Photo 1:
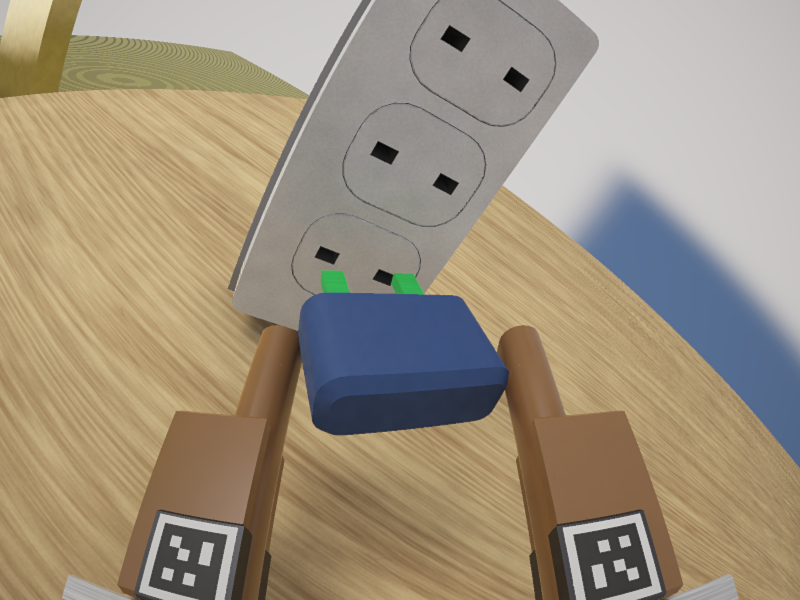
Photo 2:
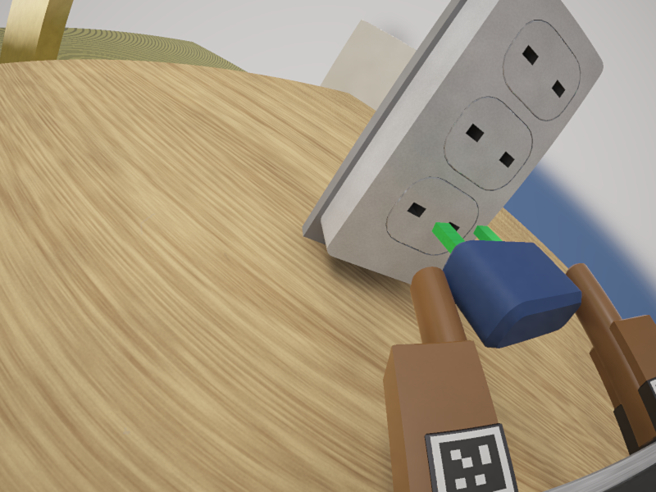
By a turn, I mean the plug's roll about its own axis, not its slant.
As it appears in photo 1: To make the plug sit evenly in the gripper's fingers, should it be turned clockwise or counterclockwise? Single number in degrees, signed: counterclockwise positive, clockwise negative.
14
